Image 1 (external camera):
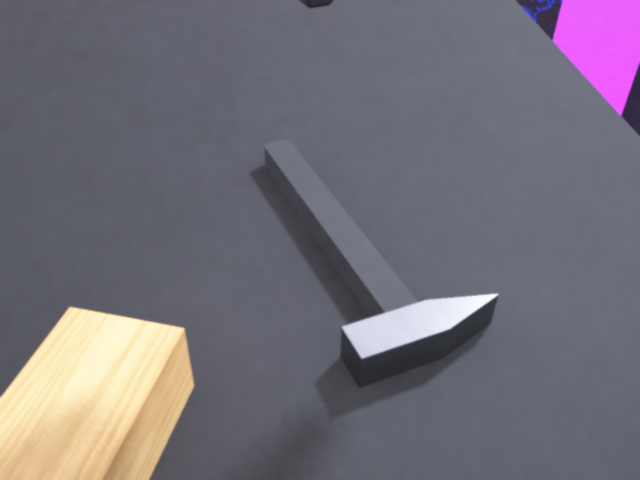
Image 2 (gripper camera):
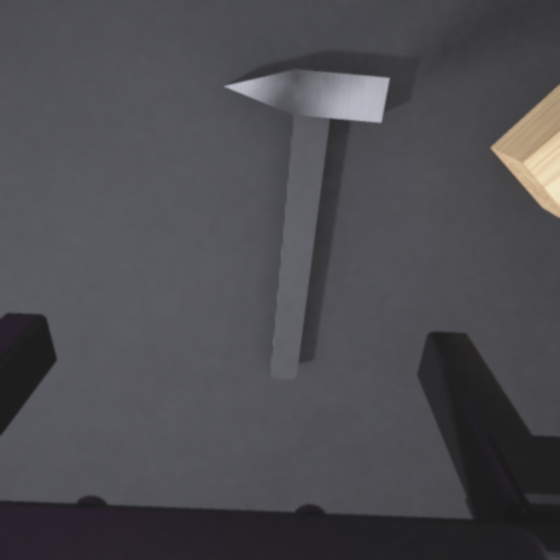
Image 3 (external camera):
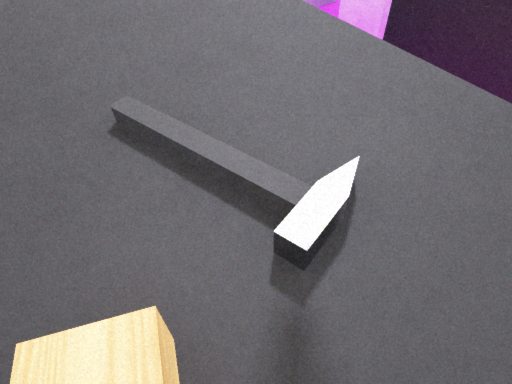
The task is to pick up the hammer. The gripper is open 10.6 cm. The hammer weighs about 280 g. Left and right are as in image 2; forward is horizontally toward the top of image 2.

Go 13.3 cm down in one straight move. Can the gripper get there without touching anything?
Yes
